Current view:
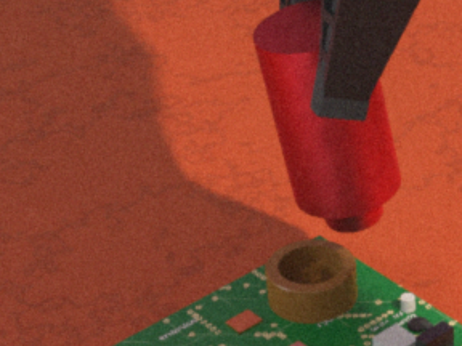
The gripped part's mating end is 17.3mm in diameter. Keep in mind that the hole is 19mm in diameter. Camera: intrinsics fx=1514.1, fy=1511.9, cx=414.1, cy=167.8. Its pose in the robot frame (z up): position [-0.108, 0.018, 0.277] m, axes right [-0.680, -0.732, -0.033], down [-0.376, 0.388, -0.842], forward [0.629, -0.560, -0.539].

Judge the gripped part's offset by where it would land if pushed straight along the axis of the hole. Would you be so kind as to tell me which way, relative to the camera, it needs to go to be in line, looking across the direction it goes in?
Toward the camera
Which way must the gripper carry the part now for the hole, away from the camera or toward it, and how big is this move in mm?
Toward the camera, 5.6 mm.
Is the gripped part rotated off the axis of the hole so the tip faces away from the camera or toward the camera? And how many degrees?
1° toward
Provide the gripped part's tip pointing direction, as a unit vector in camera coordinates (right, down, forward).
[0.17, 0.83, 0.53]
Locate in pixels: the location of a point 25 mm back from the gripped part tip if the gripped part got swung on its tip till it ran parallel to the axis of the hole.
(349, 143)
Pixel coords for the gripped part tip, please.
(354, 216)
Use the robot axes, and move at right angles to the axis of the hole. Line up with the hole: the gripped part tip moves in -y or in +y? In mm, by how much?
14.4 mm +y
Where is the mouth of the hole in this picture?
(310, 264)
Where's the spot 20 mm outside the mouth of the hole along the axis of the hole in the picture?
(305, 207)
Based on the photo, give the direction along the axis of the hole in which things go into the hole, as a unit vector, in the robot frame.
[0.00, 0.00, -1.00]
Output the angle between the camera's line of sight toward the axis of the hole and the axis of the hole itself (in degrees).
54
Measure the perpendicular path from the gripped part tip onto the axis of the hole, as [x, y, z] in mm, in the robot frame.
[4.0, 14.4, 0.0]
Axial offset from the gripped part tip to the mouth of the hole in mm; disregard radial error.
11.8 mm
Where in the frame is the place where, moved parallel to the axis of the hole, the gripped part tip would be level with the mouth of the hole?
(356, 249)
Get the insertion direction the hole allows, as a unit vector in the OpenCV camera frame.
[0.03, 0.84, 0.54]
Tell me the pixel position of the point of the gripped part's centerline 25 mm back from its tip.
(337, 144)
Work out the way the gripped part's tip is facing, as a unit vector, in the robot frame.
[-0.10, -0.10, -0.99]
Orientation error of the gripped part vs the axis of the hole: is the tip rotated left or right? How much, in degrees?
8° right
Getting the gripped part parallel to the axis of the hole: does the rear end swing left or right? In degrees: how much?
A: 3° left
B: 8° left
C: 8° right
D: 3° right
C
